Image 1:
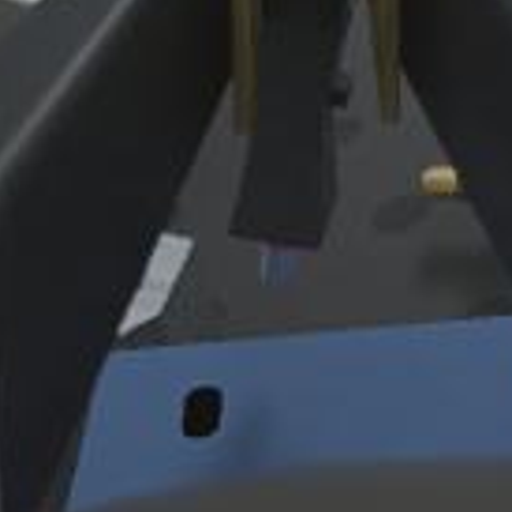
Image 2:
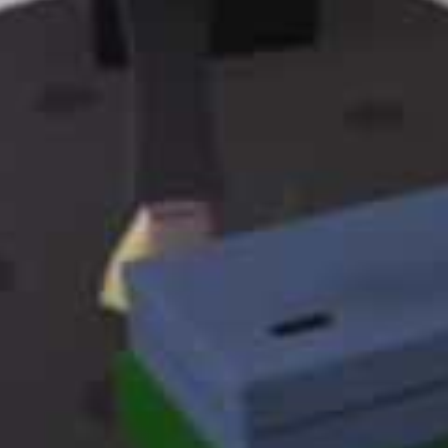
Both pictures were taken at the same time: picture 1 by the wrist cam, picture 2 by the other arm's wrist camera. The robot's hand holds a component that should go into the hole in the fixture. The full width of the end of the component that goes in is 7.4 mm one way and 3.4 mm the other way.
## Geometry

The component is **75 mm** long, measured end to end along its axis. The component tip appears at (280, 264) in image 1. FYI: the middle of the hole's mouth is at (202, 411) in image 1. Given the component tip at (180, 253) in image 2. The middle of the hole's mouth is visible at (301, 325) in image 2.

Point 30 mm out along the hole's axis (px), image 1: (192, 155)
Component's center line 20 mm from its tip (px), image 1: (294, 114)
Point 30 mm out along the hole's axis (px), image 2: (272, 88)
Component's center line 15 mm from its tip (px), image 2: (172, 131)
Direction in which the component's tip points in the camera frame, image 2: [0.04, 0.99, 0.13]
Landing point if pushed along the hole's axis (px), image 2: (190, 326)
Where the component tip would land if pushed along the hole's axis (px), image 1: (282, 339)
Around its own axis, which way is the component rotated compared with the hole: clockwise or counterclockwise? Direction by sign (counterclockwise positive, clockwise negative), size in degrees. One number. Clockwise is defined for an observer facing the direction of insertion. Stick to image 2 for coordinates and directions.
-13
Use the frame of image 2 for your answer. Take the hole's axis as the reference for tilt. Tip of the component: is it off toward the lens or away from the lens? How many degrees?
Toward the lens, 8°
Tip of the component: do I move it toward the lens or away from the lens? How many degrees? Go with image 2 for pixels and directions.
Away from the lens, 8°
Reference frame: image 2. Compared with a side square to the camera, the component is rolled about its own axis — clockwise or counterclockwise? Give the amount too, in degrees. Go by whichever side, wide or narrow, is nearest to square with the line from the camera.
Hard to tell from this view: somewhere between 9 deg clockwise and 20 deg counterclockwise. I'd look again from closer, or from another side.
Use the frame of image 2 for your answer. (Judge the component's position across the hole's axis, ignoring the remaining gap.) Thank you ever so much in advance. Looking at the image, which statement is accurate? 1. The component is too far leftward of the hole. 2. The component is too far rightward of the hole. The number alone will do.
1
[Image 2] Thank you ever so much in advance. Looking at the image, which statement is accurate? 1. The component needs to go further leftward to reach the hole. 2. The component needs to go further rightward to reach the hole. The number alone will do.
2
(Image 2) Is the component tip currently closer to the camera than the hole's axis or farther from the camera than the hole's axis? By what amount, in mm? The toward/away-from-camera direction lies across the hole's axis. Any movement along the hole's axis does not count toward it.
5.2 mm farther
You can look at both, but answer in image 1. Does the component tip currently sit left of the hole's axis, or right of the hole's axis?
Right
